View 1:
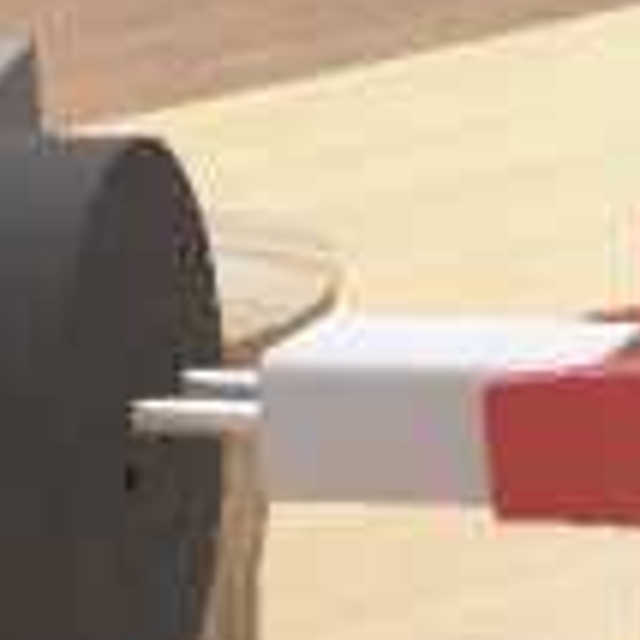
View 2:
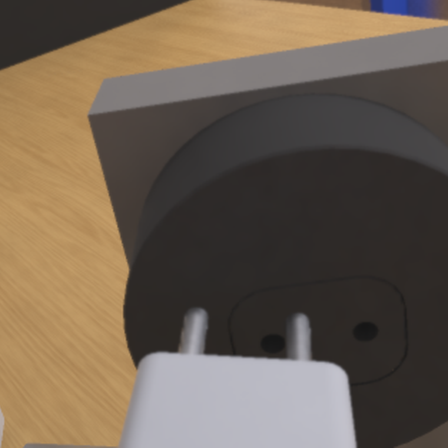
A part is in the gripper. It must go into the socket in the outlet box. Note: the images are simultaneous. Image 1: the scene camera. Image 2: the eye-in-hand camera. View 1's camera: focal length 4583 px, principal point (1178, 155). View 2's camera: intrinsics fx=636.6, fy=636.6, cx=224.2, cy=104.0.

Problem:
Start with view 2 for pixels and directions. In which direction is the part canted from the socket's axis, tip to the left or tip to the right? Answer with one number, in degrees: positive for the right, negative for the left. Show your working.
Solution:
Tip at (246, 317)
20 mm back along its center line: (241, 406)
If it were straight, that would be at (251, 405)
The difference has a component of 10.6 px to the left
At about 6.22 px/mm, that's 10.6 / 6.22 = 1.7 mm
Its rear end leans asin(1.7 / 20) = 5° that way, so its tip points to the right
=> 5

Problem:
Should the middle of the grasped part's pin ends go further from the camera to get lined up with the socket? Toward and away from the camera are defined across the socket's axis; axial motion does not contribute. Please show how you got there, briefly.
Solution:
View 2: tip at (246, 317), socket at (319, 337)
View 1: tip at (159, 401), socket at (150, 455)
Let g be the gap along the axis, d the offset away from view 2's camera, and s the offset to the right in view 2
s ≈ -13.6 mm
In view 2 it looks -5.6 mm out along the axis: 0.7 g + 0.72 d + 0.05 s = -5.6
In view 1 it looks -7.2 mm across the axis (down is positive): 0.94 d - 0.35 s = -7.2
Solving: g = 6.1 mm, d = -12.7 mm
=> Yes

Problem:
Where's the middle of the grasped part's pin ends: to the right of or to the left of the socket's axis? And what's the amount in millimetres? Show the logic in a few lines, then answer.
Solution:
Tip at (246, 317), socket at (319, 337)
Gap along the axis ≈ 6.0 mm
Pushed straight in, it lands at (245, 296)
Its miss has a component of 67.5 px to the left
Scale that way ≈ 4.98 px/mm
Offset = 67.5 / 4.98 = 13.6 mm
=> Left, 13.6 mm

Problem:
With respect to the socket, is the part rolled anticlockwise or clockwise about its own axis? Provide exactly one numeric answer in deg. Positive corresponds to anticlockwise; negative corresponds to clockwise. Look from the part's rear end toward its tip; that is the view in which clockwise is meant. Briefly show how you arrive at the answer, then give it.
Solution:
Across its tip, its midline runs from (185, 314) to (308, 320)
Matched to the socket, that would run from (186, 321) to (308, 313)
So it's rolled about 9° clockwise
=> -9

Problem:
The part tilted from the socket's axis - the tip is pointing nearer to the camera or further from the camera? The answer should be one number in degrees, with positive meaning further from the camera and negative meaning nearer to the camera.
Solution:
0
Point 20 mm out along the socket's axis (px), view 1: (294, 455)
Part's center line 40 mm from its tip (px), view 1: (451, 410)
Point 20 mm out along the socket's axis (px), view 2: (335, 421)
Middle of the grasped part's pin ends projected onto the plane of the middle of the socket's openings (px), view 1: (115, 401)
